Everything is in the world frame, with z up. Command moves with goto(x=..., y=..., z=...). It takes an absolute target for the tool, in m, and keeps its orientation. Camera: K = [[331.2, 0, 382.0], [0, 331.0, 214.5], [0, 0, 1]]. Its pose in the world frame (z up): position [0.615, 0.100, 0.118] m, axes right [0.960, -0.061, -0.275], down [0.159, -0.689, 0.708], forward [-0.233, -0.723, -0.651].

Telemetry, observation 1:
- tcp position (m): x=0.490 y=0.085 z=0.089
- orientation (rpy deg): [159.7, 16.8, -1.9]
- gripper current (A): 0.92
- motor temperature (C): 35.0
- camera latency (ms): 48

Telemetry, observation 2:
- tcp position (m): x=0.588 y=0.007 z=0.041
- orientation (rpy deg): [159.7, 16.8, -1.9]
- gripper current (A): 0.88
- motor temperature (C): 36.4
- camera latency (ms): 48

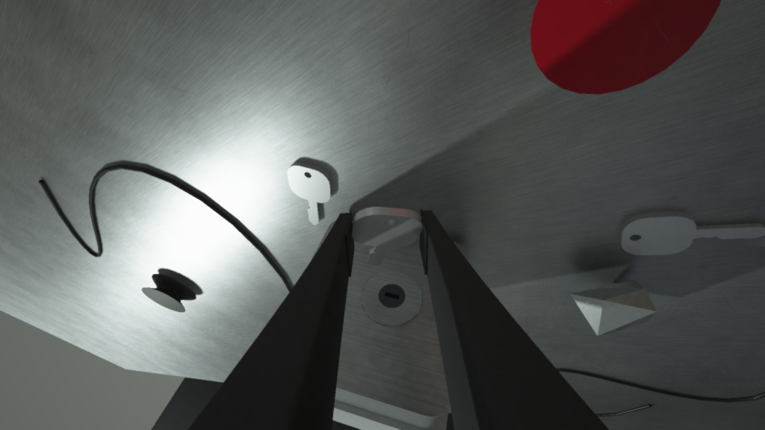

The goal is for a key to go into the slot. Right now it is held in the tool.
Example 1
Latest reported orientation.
[159.7, 16.8, -1.9]

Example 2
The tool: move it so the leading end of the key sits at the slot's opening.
goto(x=0.597, y=-0.010, z=0.045)

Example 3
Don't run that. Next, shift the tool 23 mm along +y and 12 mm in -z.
goto(x=0.588, y=0.030, z=0.029)
